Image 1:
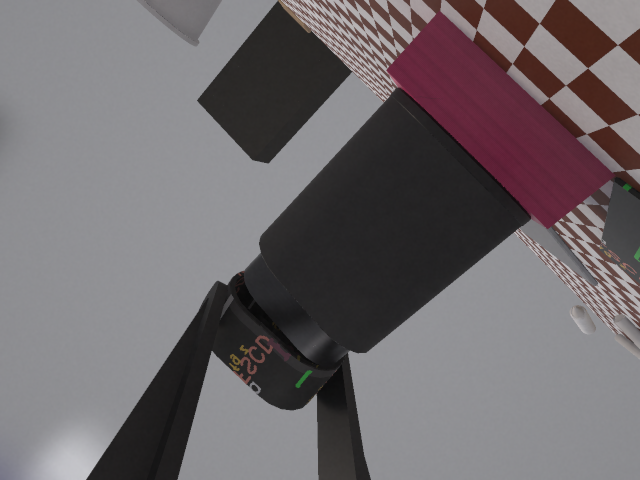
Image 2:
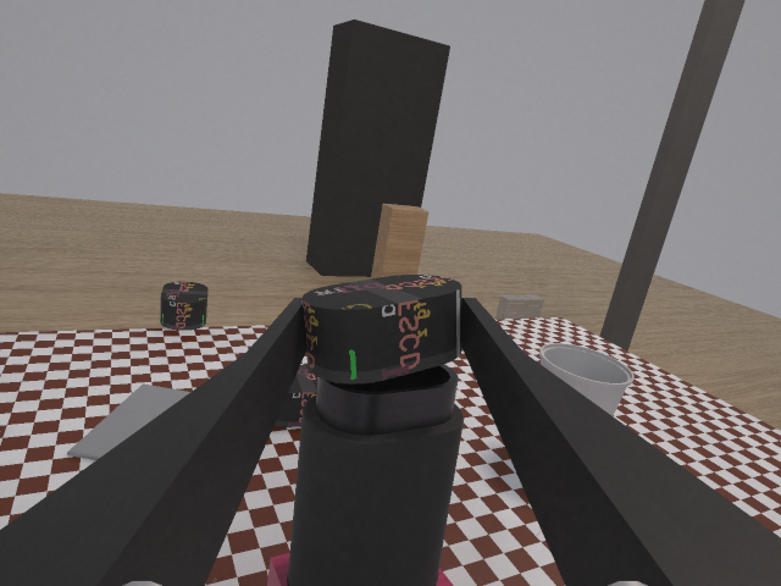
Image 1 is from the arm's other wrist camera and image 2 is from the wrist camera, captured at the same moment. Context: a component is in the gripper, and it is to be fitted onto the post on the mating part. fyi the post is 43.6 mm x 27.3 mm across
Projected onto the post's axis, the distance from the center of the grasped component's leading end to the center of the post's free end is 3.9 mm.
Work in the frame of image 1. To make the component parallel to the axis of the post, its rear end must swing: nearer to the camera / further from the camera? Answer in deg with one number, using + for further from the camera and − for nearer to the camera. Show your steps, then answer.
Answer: Leading end at x=289, y=315
20 mm back along its center line: x=261, y=353
If it were straight, that would be at x=254, y=348
The difference has a component of 1.8 px further from the camera
At about 1.64 px/mm, that's 1.8 / 1.64 = 1.1 mm
Its rear end leans asin(1.1 / 20) = 3° that way, so its leading end points nearer to the camera
=> -3
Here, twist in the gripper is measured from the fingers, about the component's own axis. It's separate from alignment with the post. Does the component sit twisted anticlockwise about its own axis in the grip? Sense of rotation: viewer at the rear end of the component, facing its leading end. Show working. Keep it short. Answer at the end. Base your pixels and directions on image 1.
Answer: Across its leading end, its midline runs from x=239, y=271 to x=342, y=362
Square in the fingers, that would run from x=227, y=285 to x=346, y=342
So it's rolled about 29° anticlockwise
=> yes
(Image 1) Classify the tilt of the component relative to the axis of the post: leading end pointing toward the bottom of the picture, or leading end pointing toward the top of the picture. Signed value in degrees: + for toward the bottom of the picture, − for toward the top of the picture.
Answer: -9
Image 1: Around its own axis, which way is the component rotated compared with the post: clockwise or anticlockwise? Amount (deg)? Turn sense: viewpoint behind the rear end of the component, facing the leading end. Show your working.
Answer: Across its leading end, its midline runs from x=239, y=271 to x=342, y=362
Matched to the post, that would run from x=239, y=271 to x=343, y=362
So it's rolled about 1° anticlockwise
=> 1 deg anticlockwise
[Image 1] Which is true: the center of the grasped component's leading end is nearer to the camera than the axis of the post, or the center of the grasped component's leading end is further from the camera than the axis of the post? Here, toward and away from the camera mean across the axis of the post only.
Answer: further
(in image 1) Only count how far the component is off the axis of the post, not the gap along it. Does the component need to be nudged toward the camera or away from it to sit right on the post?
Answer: Toward it
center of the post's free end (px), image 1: x=293, y=311
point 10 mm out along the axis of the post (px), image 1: x=274, y=329
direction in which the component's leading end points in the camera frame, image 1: [0.54, -0.76, -0.37]
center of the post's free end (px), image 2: x=390, y=372
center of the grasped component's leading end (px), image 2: x=386, y=356
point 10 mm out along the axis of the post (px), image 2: x=394, y=340
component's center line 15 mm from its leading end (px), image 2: x=384, y=309
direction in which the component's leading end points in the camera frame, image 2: [0.04, 0.97, 0.24]
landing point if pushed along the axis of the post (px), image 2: x=384, y=367
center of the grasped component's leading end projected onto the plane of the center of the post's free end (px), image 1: x=297, y=308
